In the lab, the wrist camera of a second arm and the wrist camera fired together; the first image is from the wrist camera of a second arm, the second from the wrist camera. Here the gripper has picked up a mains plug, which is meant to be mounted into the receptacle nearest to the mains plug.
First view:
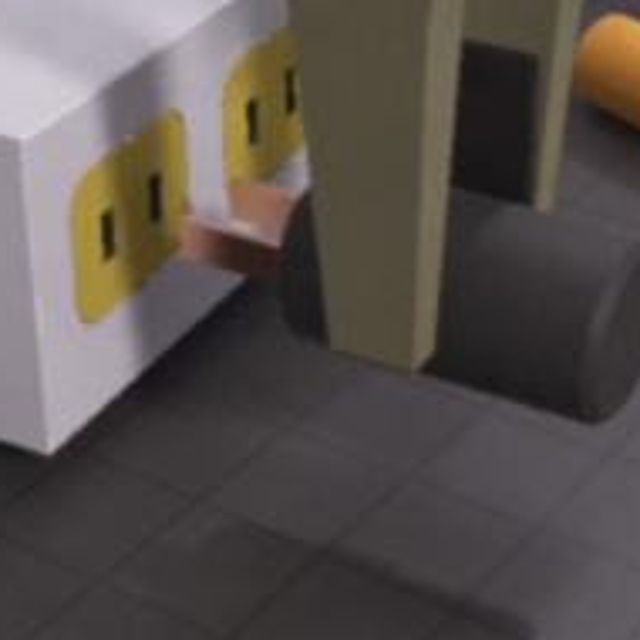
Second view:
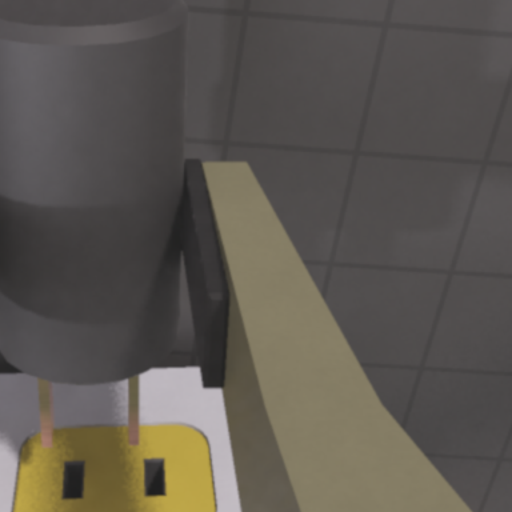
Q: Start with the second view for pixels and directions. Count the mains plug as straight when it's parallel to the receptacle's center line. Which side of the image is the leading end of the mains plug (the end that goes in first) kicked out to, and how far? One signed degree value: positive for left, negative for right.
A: 2°
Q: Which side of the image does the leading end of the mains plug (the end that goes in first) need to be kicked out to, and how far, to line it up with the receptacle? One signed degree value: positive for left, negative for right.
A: -2°
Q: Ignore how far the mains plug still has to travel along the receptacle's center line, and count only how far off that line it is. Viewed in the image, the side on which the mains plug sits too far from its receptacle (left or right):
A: Left
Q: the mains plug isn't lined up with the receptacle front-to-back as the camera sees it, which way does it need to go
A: back, away from the camera
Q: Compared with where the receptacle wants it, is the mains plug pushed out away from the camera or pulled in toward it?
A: Pulled in
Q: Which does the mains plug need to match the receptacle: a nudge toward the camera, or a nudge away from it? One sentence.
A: It needs a nudge away from the camera.
